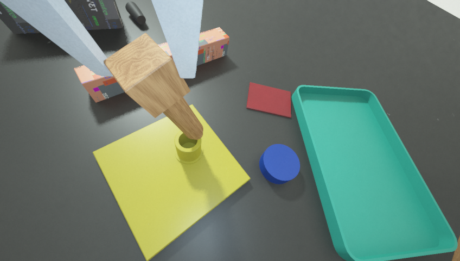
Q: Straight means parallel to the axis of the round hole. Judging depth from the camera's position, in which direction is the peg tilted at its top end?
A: Toward the camera's position
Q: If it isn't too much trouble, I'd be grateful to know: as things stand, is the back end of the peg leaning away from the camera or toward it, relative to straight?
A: Toward
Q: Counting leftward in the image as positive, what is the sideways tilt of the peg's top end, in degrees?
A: 18°
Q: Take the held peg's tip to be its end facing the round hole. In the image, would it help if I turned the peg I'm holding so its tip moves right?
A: No
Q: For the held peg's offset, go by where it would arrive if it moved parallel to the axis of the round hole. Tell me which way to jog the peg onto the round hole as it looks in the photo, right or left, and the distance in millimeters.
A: Left, 8.0 millimeters
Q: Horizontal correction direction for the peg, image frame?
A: left
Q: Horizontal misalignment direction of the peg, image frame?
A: right
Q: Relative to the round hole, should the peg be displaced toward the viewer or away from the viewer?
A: Toward the viewer
